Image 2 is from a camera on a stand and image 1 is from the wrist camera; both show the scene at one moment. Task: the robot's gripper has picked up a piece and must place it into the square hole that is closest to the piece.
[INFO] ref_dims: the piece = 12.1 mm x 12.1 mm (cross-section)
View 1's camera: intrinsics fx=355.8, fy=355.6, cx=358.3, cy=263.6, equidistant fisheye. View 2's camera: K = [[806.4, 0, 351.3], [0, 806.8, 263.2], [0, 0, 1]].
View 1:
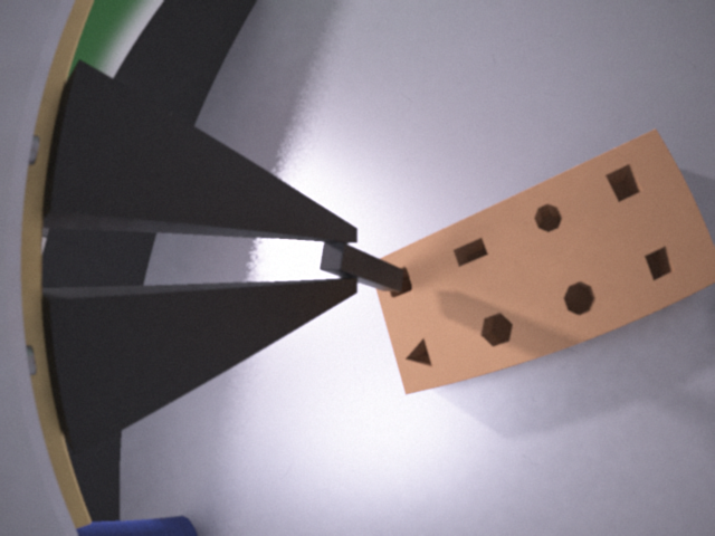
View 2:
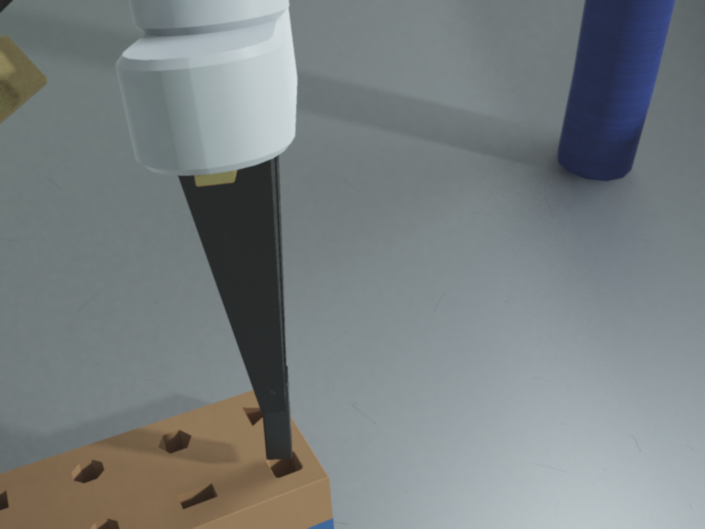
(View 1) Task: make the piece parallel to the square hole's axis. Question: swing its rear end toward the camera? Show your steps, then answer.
Tip at (392, 280)
30 mm back along its center line: (359, 267)
If it were straight, that would be at (361, 275)
The difference has a component of 3.5 px away from the camera
At about 1.84 px/mm, that's 3.5 / 1.84 = 1.9 mm
Its rear end leans asin(1.9 / 30) = 4° that way, so its tip points toward the camera
Answer: Yes
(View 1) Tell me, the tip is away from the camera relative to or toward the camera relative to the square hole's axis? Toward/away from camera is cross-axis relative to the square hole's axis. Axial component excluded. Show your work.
View 1: tip at (392, 280), square hole at (399, 282)
View 2: tip at (279, 449), square hole at (284, 464)
Let g be the gap along the axis, d the offset away from view 1's camera, and s the offset downward in view 1
s ≈ -0.8 mm
In view 1 it looks 3.3 mm out along the axis: 0.46 g + 0.89 d = 3.3
In view 2 it looks 6.9 mm out along the axis: 0.72 g - 0.14 d + 0.68 s = 6.9
Solving: g = 10.0 mm, d = -1.5 mm
Answer: Toward
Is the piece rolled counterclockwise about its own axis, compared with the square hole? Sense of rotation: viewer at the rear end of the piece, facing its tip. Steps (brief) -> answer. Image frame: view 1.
Across its tip, its midline runs from (391, 291) to (394, 268)
Matched to the square hole, that would run from (395, 290) to (390, 269)
So it's rolled about 22° clockwise
Answer: No
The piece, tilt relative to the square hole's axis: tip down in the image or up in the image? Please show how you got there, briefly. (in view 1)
Tip at (392, 280)
30 mm back along its center line: (359, 267)
If it were straight, that would be at (361, 275)
The difference has a component of 8.1 px up in the image
At about 2.22 px/mm, that's 8.1 / 2.22 = 3.6 mm
Its rear end leans asin(3.6 / 30) = 7° that way, so its tip points down in the image
Answer: Down
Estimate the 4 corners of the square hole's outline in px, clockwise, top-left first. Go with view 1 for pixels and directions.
(385, 275), (406, 266), (413, 290), (392, 298)
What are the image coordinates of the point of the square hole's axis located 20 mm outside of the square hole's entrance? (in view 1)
(380, 279)
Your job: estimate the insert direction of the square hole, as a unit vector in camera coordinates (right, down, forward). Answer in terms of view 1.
[0.56, 0.11, 0.82]
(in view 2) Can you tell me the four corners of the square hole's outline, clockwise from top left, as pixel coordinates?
(266, 459), (292, 450), (303, 468), (276, 478)
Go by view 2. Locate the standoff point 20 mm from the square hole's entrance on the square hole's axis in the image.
(280, 432)
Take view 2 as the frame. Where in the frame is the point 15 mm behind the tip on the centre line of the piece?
(277, 428)
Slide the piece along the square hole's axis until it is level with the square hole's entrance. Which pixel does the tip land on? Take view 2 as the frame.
(281, 465)
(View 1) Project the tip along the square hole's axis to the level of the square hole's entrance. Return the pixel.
(401, 281)
